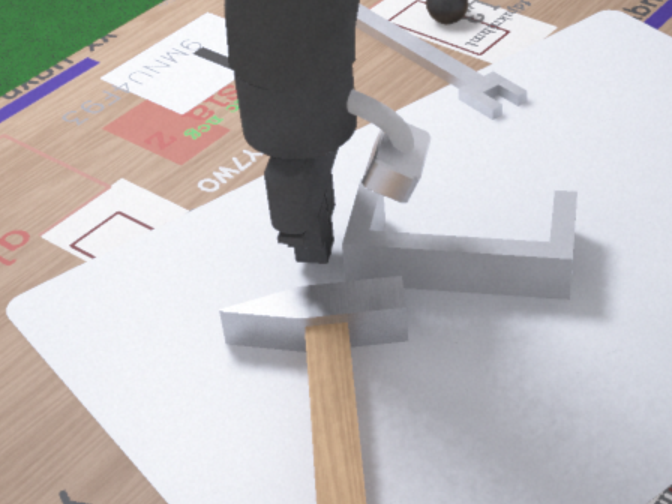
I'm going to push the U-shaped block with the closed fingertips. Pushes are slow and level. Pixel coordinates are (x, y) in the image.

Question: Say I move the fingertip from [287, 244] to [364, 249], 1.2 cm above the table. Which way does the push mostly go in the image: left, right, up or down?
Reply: right

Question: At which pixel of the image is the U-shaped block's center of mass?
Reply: [460, 249]

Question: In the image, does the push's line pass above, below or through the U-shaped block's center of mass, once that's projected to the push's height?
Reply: Through it

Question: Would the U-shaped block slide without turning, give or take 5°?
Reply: Yes
